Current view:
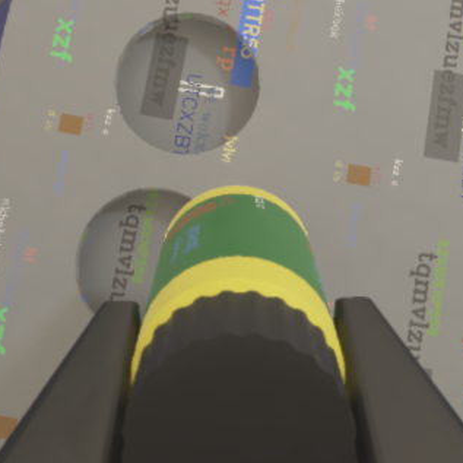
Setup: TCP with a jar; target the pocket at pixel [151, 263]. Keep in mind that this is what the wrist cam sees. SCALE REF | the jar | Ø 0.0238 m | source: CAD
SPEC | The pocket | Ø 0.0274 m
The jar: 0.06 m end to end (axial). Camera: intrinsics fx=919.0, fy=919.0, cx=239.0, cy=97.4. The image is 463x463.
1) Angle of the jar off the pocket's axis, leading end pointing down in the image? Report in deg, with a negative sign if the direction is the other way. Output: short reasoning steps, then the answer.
Leading end at x=236, y=255
50 mm back along its center line: x=238, y=396
If it were straight, that would be at x=238, y=227
The difference has a component of 169.2 px down in the image
At about 9.55 px/mm, that's 169.2 / 9.55 = 17.7 mm
Its rear end leans asin(17.7 / 50) = 21° that way, so its leading end points up in the image
So: -21

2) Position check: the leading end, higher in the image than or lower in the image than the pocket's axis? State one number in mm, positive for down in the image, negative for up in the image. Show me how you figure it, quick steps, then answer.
Leading end at x=236, y=255, pocket at x=151, y=263
Gap along the axis ≈ 17.3 mm
Pushed straight in, it lands at x=235, y=261
Its miss has a component of 2.5 px up in the image
Scale that way ≈ 5.66 px/mm
Offset = 2.5 / 5.66 = 0.4 mm
So: -0.4

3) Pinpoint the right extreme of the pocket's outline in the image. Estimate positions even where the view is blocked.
x=228, y=263

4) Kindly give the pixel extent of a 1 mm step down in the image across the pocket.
5.7

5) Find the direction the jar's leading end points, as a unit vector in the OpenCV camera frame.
[-0.01, -0.13, 0.99]

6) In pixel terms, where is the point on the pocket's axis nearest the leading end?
x=142, y=257
